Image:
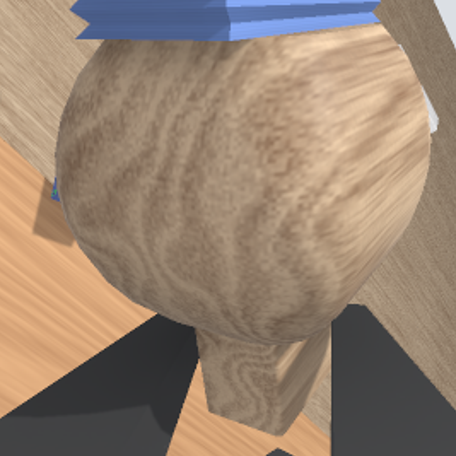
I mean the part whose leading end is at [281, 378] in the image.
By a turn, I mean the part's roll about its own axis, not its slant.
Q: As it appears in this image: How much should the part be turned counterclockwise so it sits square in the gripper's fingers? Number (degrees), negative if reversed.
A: 25
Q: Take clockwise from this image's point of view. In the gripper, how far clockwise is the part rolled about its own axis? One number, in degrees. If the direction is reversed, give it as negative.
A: 25
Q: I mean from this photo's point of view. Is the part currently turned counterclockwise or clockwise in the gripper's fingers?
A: clockwise
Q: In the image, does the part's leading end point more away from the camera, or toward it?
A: away
